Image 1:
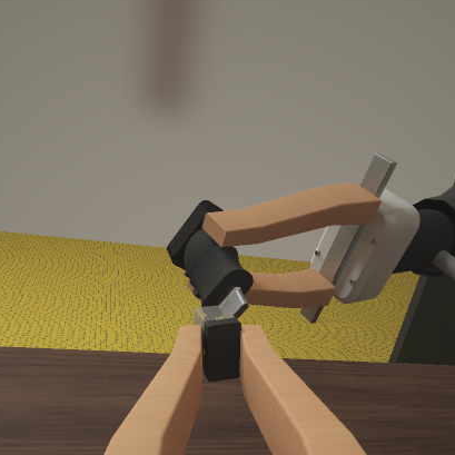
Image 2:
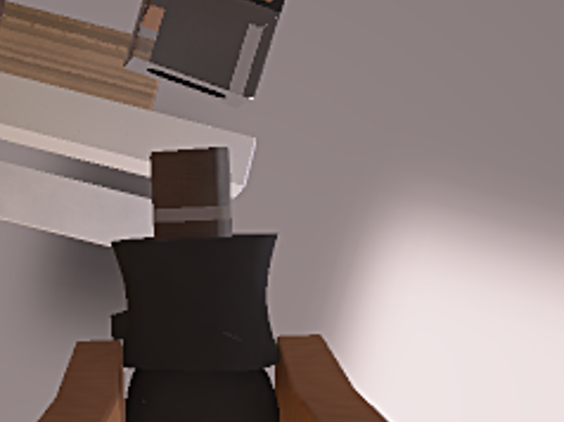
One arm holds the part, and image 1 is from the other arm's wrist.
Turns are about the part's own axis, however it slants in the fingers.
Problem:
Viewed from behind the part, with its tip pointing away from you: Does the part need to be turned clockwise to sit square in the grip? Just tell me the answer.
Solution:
Yes
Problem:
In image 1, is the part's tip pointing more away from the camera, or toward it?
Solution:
Toward
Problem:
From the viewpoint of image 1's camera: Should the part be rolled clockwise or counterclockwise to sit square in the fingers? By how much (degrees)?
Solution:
Counterclockwise, 24.3 degrees
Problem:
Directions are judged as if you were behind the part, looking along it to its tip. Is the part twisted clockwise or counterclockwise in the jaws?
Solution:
Counterclockwise
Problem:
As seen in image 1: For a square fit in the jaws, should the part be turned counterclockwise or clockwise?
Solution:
Counterclockwise
